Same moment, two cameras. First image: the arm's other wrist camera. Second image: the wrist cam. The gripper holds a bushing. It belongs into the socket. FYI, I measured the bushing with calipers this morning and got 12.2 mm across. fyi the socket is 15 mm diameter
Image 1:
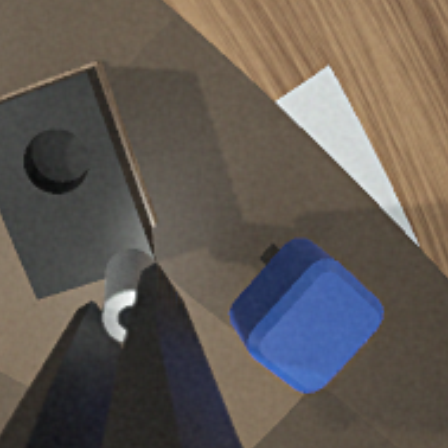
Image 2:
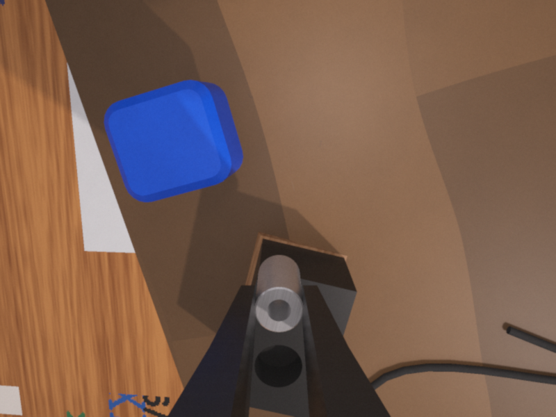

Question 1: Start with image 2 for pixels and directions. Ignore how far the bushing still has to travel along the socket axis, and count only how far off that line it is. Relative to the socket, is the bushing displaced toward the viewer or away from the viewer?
Toward the viewer
